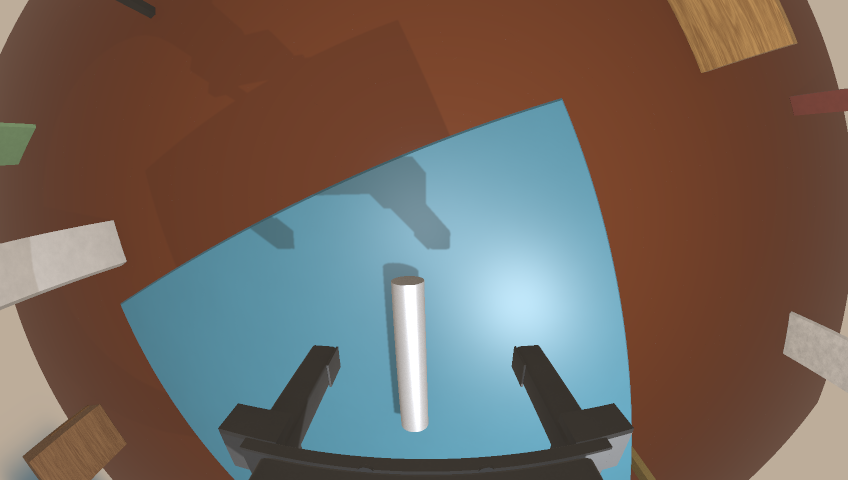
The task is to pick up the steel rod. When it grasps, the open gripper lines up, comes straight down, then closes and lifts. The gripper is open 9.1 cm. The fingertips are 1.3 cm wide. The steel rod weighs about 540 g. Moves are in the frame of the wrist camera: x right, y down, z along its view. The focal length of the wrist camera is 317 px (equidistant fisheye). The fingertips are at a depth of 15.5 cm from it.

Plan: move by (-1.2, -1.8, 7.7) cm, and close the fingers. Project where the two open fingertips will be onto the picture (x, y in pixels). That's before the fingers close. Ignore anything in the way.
(349, 296) and (470, 297)

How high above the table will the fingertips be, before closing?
2.0 cm

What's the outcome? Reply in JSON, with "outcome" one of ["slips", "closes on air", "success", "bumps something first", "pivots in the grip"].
{"outcome": "slips"}

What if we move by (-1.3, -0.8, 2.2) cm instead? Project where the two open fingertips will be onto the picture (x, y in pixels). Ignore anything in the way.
(326, 329) and (481, 331)

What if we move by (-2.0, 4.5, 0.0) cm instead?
(312, 422) and (470, 429)

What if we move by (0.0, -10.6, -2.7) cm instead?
(321, 138) and (531, 137)

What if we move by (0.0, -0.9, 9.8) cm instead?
(369, 303) and (481, 303)

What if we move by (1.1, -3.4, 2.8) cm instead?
(367, 287) and (521, 286)

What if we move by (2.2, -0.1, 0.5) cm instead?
(382, 353) and (548, 348)

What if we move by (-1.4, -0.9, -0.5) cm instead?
(309, 341) and (489, 345)

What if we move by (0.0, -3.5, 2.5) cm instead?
(347, 285) and (503, 285)
